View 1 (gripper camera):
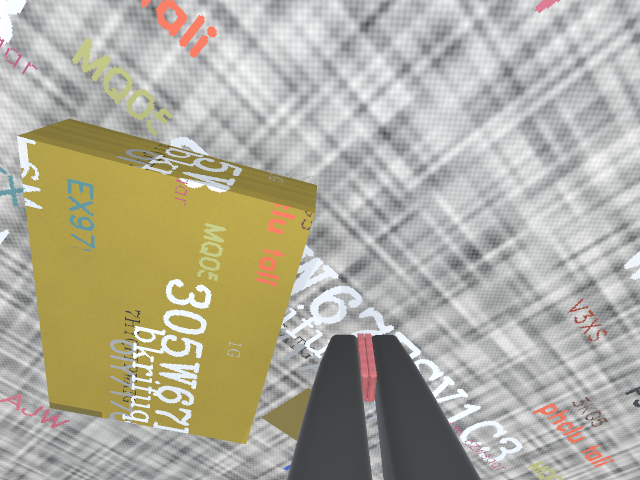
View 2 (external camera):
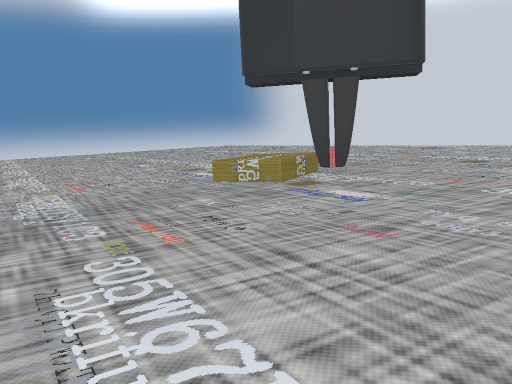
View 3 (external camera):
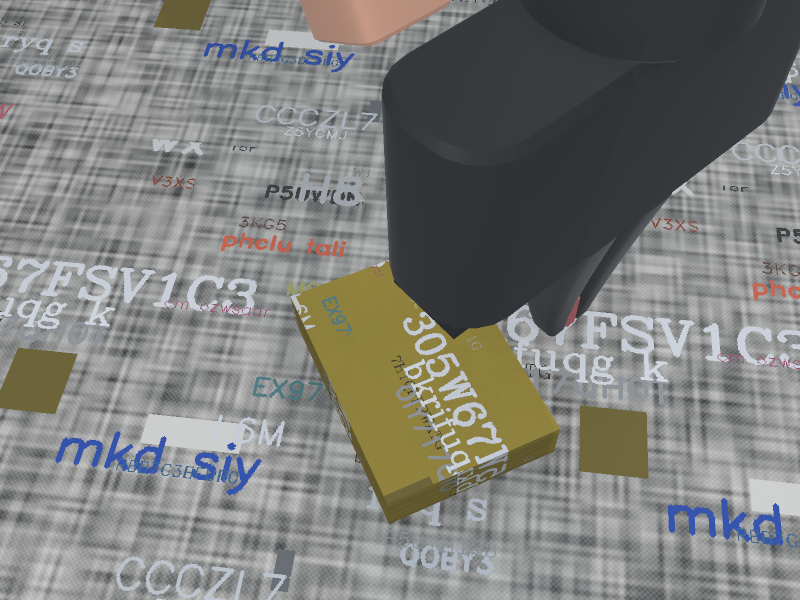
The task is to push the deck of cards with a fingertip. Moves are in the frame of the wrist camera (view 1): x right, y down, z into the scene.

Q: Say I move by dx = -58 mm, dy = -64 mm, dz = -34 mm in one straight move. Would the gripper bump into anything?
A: Yes.

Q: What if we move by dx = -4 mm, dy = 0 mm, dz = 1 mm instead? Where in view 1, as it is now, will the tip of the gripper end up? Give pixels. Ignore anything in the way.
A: (347, 344)

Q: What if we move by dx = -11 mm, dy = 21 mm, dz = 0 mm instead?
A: (323, 418)
